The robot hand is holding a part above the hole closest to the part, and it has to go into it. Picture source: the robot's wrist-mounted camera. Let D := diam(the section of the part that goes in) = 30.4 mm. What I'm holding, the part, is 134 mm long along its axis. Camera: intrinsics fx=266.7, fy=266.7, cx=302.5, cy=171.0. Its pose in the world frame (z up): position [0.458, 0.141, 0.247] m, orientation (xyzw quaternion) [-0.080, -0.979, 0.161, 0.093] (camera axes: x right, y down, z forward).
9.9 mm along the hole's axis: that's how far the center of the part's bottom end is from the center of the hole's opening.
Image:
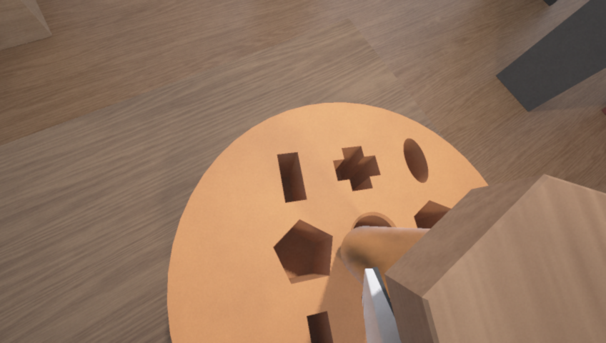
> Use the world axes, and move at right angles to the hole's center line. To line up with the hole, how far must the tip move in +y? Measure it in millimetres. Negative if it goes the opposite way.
-6.7

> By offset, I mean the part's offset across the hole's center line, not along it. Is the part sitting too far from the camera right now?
No

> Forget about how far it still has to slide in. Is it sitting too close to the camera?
Yes

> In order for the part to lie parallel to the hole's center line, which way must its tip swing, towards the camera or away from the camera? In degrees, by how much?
11° towards

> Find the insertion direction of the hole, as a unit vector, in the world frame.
[0.00, 0.00, -1.00]

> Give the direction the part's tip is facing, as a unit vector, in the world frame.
[-0.18, -0.11, -0.98]

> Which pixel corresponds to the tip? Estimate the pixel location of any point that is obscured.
(364, 251)

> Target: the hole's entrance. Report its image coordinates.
(375, 238)

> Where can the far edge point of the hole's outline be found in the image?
(396, 234)

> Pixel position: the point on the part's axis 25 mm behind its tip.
(375, 256)

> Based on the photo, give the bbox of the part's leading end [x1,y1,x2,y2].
[343, 229, 386, 274]

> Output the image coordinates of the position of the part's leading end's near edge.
(343, 255)

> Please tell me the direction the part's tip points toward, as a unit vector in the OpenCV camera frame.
[0.01, 0.19, 0.98]

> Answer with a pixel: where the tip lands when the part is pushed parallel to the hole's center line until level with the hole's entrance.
(359, 252)

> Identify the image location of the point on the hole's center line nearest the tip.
(382, 236)
